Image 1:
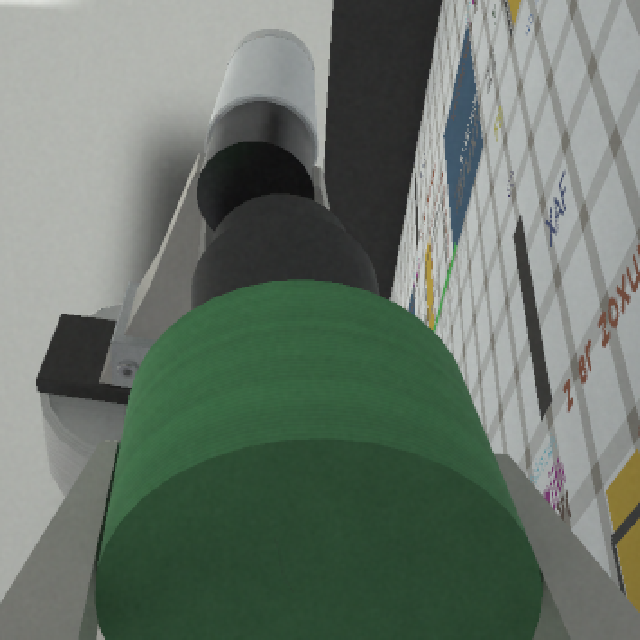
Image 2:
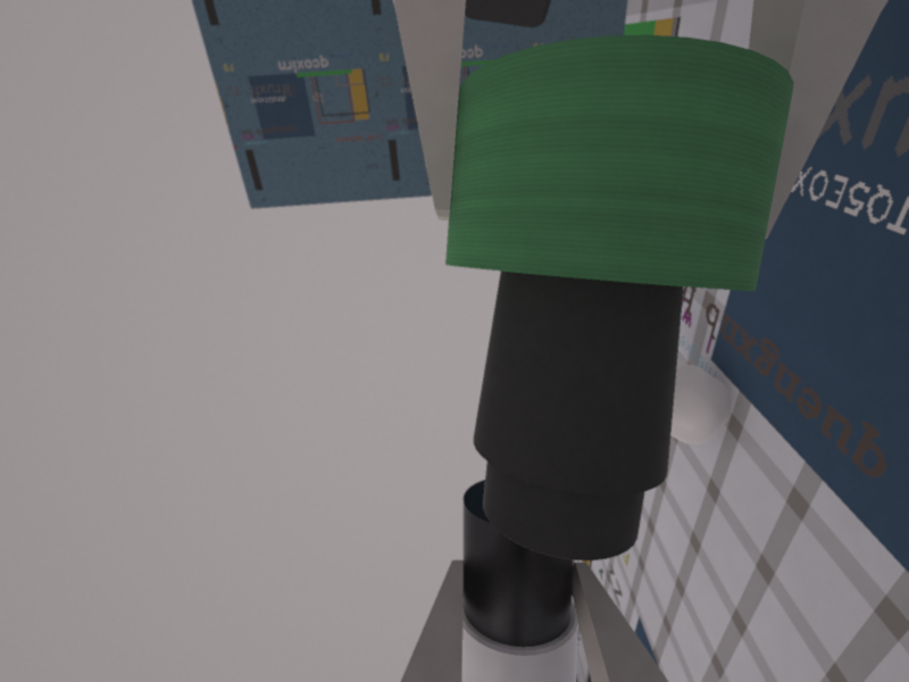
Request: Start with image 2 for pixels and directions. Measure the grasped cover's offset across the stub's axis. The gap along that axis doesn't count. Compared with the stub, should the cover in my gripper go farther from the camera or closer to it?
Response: It should go farther from the camera.
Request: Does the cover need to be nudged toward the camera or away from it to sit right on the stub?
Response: Away from it
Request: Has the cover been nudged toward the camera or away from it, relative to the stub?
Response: Toward it
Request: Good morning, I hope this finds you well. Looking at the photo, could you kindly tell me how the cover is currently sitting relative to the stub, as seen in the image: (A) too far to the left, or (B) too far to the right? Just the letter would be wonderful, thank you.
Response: B
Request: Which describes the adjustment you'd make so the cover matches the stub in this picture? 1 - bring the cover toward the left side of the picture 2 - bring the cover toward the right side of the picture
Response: 1
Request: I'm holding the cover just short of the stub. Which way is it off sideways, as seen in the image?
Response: Right.
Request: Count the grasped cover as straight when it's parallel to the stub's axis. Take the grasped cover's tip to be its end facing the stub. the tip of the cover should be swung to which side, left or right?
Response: right
